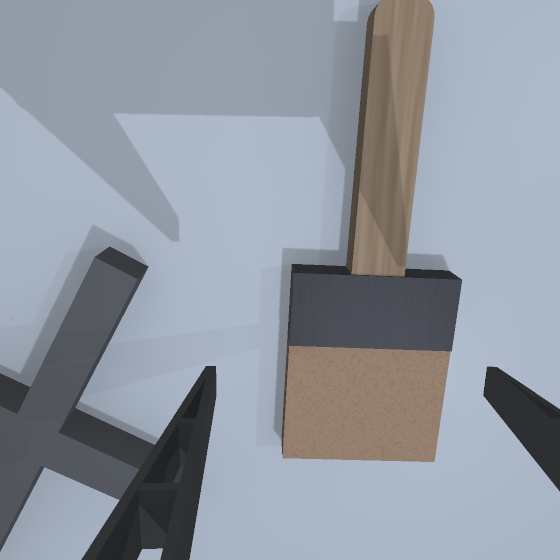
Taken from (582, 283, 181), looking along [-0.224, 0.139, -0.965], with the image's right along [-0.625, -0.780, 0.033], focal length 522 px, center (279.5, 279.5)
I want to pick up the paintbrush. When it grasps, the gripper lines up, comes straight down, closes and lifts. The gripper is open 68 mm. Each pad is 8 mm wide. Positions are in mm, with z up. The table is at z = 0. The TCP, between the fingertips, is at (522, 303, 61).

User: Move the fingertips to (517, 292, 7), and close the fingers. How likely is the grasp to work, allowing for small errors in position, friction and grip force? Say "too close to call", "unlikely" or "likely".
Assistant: too close to call

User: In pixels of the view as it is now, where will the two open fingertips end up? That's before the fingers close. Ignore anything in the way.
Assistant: (262, 301) and (454, 303)

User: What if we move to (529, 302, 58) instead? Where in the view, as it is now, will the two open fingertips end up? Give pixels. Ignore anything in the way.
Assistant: (200, 354) and (467, 355)

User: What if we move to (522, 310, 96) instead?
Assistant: (168, 489) and (526, 486)
